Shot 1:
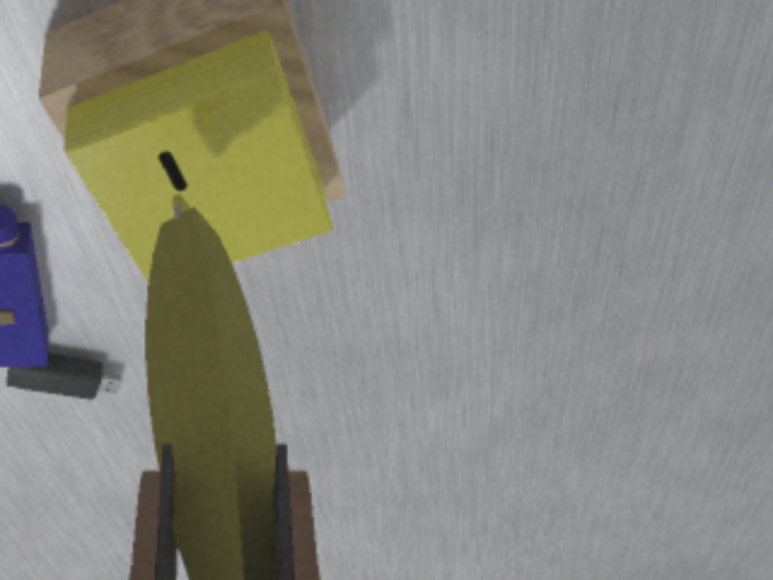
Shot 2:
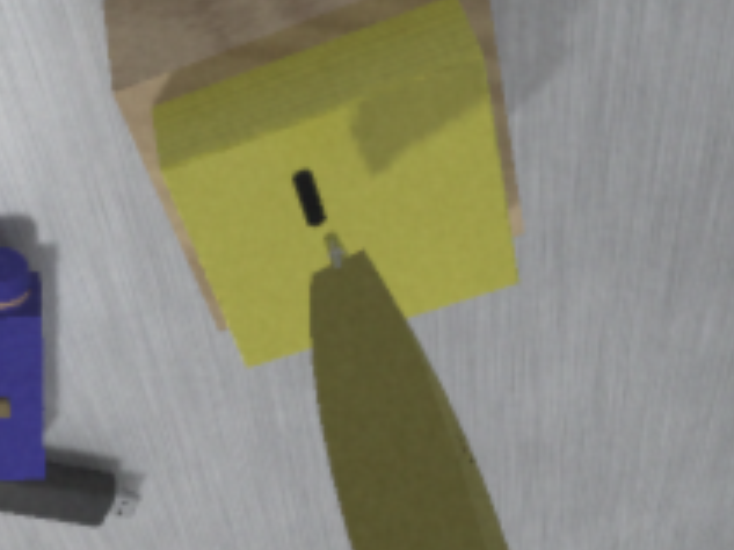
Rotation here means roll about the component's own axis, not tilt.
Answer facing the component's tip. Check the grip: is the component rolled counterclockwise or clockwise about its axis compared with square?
Clockwise

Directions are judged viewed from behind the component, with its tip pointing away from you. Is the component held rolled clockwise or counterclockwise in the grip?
Counterclockwise

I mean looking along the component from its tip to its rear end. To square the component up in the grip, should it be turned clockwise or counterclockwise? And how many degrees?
30° counterclockwise

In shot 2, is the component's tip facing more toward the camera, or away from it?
Away
